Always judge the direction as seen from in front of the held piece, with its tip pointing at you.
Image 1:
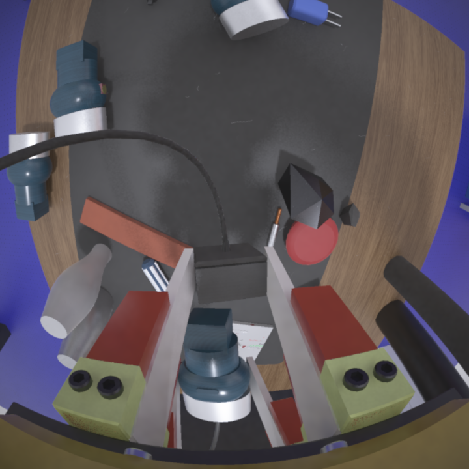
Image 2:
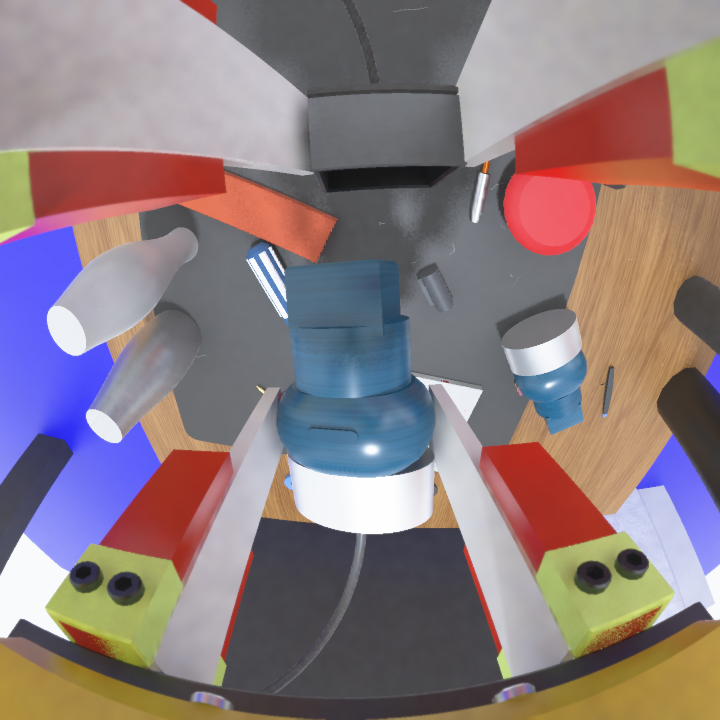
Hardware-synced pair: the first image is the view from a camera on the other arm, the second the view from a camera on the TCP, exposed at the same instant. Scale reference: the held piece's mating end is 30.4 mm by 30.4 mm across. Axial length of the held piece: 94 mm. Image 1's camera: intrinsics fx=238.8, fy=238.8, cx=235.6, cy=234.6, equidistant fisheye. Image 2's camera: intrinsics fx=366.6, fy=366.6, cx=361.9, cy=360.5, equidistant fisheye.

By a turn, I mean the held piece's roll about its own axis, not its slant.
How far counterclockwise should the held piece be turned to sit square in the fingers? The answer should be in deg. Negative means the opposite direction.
+17
